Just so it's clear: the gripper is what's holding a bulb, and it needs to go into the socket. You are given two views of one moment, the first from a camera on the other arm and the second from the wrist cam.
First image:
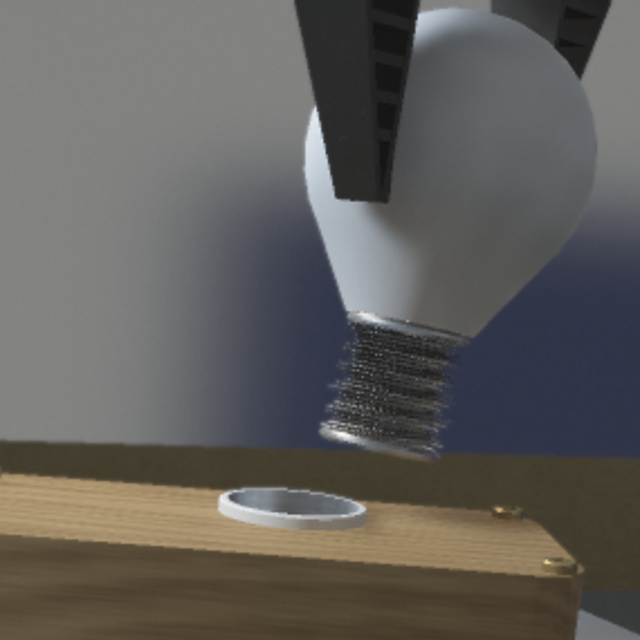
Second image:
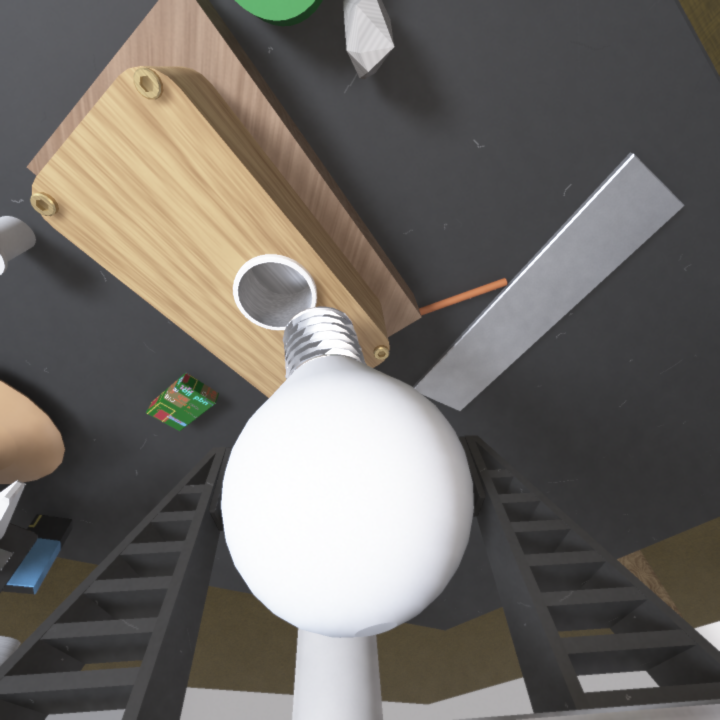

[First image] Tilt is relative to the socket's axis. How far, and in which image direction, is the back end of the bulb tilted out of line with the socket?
8° to the right
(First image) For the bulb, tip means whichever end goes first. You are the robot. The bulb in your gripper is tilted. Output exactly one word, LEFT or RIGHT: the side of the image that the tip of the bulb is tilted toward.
LEFT
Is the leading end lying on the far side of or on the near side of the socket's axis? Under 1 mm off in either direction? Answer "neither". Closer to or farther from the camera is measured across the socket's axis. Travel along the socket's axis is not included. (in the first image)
far side
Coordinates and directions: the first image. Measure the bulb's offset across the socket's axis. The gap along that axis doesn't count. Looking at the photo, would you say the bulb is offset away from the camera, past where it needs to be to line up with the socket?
Yes
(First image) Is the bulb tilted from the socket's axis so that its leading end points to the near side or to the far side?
near side
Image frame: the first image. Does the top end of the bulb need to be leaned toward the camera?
Yes
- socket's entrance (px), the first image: [293, 502]
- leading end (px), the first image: [378, 449]
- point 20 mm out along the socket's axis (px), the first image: [302, 403]
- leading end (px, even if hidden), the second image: [319, 334]
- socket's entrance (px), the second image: [275, 296]
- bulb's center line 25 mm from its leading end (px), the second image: [328, 385]
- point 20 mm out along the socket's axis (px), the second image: [267, 327]
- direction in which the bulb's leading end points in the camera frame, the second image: [-0.20, -0.67, 0.72]
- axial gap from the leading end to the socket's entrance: 11 mm
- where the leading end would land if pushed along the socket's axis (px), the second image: [320, 318]
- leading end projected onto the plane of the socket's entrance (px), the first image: [373, 502]
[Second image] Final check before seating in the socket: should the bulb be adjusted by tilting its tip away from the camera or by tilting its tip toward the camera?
It should be adjusted by tilting its tip 2° away from the camera.
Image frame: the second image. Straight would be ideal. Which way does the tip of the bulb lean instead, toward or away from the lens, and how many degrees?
Toward the lens, 2°
